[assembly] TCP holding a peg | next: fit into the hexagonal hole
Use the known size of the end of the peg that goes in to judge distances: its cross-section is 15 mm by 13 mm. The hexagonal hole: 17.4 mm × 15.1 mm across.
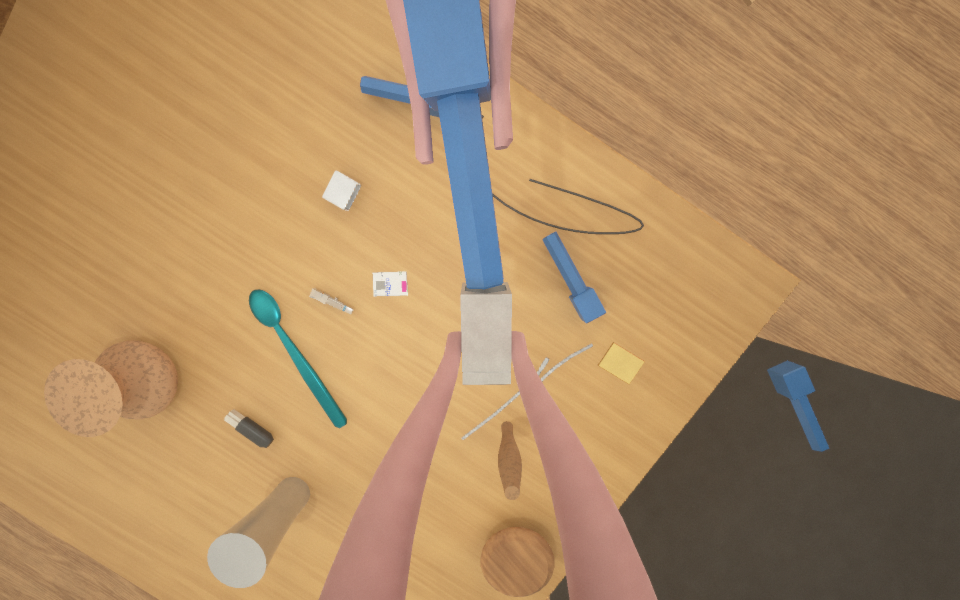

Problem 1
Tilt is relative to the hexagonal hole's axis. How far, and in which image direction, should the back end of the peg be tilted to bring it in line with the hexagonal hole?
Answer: 8° to the right

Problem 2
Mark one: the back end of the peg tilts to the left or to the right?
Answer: left

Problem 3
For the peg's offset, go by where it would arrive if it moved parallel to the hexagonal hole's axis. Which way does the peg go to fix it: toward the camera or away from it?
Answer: Away from the camera, 2.5 mm.

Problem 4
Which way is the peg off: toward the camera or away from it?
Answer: Toward the camera, 2.5 mm.
